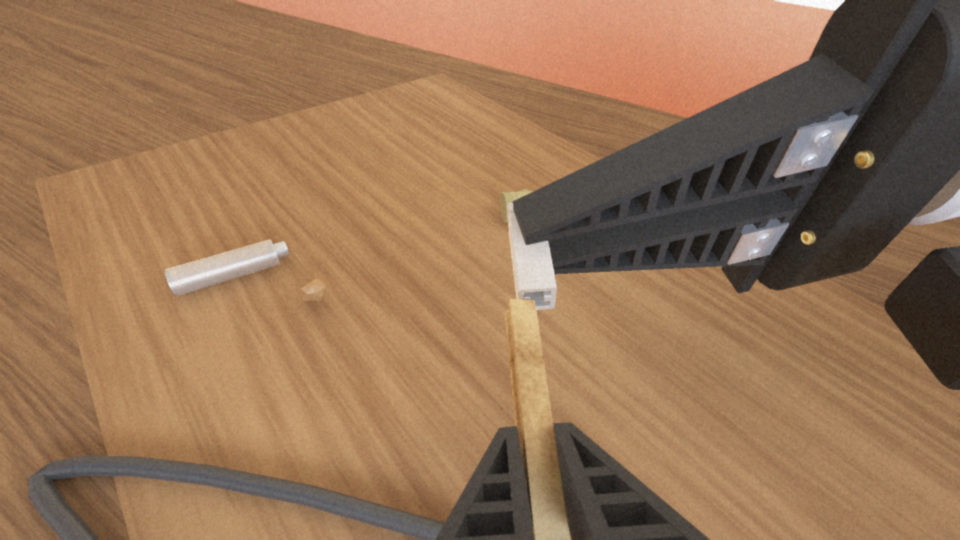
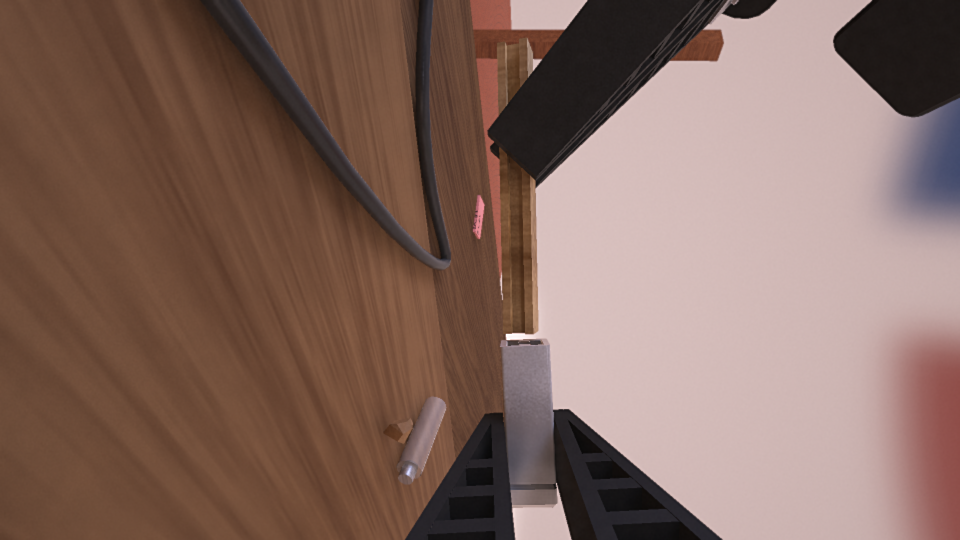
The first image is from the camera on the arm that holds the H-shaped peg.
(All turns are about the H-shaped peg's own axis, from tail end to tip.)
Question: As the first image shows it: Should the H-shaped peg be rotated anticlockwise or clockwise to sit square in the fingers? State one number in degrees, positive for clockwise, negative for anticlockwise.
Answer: -13
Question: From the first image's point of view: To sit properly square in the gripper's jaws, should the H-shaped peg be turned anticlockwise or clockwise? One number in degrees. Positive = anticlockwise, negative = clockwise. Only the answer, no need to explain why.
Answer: +13
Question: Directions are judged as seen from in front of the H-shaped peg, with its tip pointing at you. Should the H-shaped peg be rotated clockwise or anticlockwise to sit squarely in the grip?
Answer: Clockwise
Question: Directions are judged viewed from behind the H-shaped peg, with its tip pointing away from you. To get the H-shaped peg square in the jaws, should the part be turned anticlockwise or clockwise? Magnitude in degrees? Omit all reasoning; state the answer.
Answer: Anticlockwise, 13°
